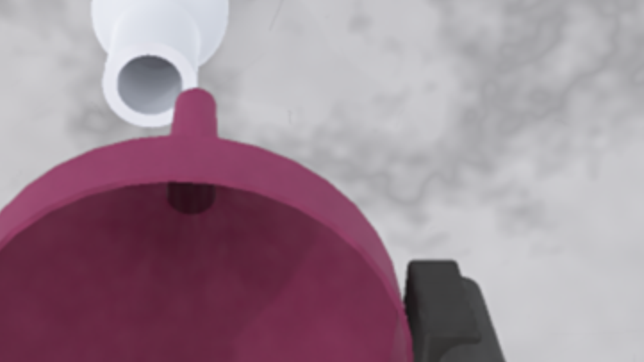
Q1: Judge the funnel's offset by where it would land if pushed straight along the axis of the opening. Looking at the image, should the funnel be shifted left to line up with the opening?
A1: Yes
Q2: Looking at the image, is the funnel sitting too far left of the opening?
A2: No
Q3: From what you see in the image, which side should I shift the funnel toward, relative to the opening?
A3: The left
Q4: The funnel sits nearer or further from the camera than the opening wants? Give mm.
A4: Nearer, 1 mm.
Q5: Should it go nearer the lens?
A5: No
